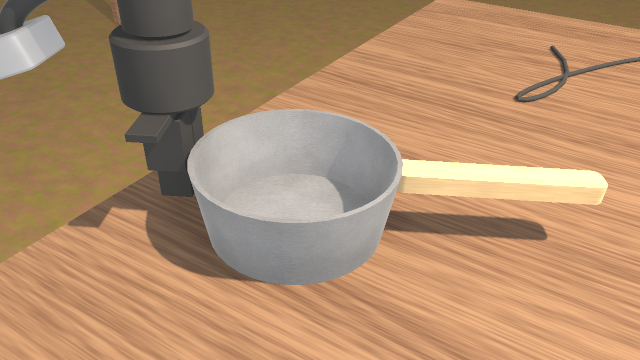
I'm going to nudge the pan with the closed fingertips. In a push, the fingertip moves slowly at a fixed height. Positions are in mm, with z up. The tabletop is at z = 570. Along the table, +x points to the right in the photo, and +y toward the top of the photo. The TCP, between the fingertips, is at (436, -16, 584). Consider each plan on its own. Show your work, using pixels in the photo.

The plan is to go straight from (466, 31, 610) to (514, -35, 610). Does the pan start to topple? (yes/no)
Center of mass: (308, 200)
Path: (226, 129) to (278, 174)
The push is 40 mm up, and the edge of the base is 58 mm past the center of mass.
Tipping takes table friction over about 1.4, and most tables have less.
Answer: no

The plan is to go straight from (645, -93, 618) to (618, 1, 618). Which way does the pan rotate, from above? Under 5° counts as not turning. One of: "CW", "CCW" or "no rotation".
Center of mass: (308, 200)
Path: (478, 218) to (414, 143)
Looking along the push, its line passes 91 mm right of the center of mass.
Pushing on the right turns it counterclockwise.
Answer: CCW
